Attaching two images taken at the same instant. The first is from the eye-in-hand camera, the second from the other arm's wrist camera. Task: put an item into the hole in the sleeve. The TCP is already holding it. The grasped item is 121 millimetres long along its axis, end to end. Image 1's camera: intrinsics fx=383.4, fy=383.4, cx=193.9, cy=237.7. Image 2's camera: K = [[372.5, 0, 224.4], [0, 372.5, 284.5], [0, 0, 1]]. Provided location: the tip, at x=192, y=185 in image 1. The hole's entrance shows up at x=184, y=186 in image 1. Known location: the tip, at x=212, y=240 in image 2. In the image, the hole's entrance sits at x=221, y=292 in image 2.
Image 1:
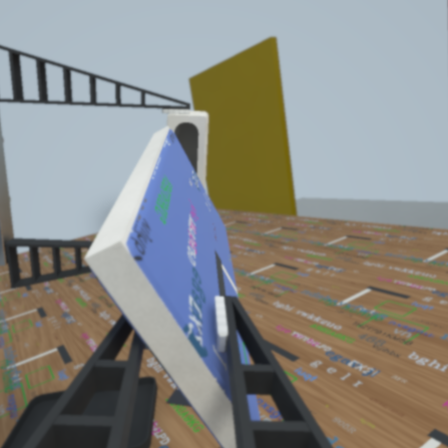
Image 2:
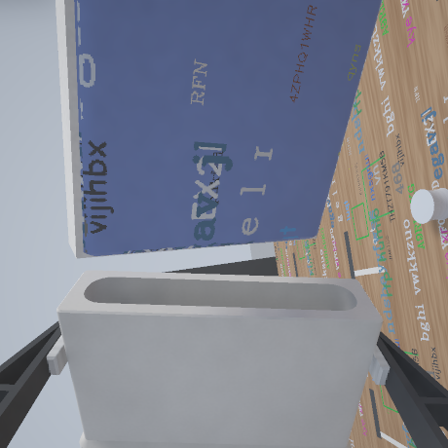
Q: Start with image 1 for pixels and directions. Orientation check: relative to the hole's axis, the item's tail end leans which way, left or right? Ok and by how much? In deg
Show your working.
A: Tip at x=192, y=185
50 mm back along its center line: x=191, y=226
If it were straight, that would be at x=189, y=211
The difference has a component of 2.3 px right
At about 2.78 px/mm, that's 2.3 / 2.78 = 0.8 mm
Its tail end leans asin(0.8 / 50) = 1° that way, so its tip points left
Final answer: 1° right

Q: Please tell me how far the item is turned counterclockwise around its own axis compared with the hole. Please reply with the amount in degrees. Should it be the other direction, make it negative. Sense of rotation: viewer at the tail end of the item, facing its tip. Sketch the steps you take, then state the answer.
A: Across its tip, its midline runs from x=185, y=189 to x=198, y=182
Matched to the hole, that would run from x=184, y=185 to x=199, y=186
So it's rolled about 30° counterclockwise
Final answer: +30

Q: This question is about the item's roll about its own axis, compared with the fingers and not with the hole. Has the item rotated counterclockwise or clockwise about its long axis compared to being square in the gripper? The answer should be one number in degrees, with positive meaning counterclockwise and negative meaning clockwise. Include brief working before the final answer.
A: Across its tip, its midline runs from x=185, y=189 to x=198, y=182
Square in the fingers, that would run from x=184, y=185 to x=199, y=186
So it's rolled about 30° counterclockwise
Final answer: +30

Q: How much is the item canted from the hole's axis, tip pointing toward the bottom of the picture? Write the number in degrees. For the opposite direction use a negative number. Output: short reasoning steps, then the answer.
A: Tip at x=192, y=185
50 mm back along its center line: x=191, y=226
If it were straight, that would be at x=189, y=211
The difference has a component of 14.9 px toward the bottom of the picture
At about 2.68 px/mm, that's 14.9 / 2.68 = 5.6 mm
Its tail end leans asin(5.6 / 50) = 6° that way, so its tip points toward the top of the picture
Final answer: -6

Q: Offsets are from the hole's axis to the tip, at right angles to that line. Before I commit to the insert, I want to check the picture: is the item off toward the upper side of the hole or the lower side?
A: It's off toward the upper side in the picture.

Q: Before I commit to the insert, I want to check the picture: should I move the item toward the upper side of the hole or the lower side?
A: Move it toward the lower side in the picture.

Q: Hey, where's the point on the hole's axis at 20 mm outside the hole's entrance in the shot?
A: x=183, y=194

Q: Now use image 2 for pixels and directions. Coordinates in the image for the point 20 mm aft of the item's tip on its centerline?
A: x=224, y=147

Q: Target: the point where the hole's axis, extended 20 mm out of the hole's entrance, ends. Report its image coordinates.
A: x=223, y=209

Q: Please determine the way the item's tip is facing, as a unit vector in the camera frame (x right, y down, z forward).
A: [-0.14, 0.87, 0.47]

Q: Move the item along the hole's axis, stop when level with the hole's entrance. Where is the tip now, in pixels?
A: x=211, y=284

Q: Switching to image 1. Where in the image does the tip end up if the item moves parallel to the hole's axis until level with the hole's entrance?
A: x=192, y=181

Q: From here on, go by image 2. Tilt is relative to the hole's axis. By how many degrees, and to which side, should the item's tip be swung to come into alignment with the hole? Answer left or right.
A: 6 degrees, right
